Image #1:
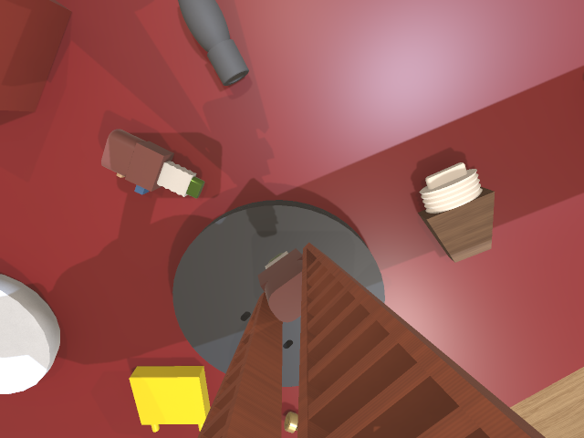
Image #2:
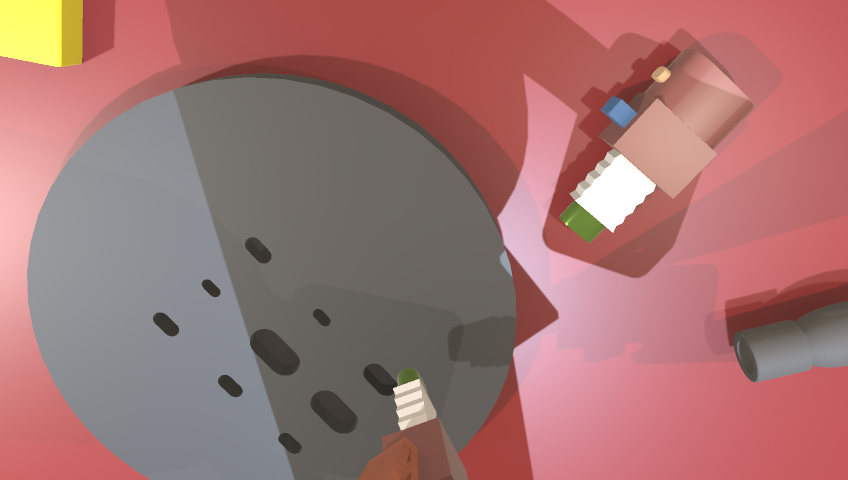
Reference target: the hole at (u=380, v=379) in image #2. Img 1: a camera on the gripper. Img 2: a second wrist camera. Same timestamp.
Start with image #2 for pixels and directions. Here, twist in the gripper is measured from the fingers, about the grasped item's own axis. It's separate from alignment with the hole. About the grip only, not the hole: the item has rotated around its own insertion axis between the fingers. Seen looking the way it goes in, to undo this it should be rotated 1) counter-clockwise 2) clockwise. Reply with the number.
1
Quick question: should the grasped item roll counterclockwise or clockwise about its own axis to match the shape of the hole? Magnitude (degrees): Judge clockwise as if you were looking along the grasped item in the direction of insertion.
18 degrees counterclockwise
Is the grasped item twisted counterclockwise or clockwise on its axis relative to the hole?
clockwise
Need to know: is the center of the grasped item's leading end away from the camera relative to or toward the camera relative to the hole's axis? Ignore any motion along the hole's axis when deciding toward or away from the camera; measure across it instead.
toward
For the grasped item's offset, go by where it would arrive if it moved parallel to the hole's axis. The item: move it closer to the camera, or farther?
Farther
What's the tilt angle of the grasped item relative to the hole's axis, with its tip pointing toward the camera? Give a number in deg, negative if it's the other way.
14
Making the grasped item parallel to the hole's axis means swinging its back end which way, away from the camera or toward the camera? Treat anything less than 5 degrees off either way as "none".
toward
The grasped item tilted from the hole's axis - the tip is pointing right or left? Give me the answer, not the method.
left
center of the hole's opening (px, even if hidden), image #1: (295, 261)
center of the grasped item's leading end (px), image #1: (277, 260)
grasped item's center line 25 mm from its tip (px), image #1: (285, 274)
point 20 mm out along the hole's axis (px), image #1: (295, 279)
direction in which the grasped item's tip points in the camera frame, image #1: [-0.20, -0.11, 0.97]
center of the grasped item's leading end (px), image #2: (411, 382)
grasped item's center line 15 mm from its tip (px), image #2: (420, 429)
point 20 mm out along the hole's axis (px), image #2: (375, 423)
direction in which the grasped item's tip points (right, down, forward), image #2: [-0.16, -0.55, 0.82]
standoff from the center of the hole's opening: 12.9 mm
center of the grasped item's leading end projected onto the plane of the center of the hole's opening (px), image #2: (412, 356)
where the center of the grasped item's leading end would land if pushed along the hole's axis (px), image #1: (279, 250)
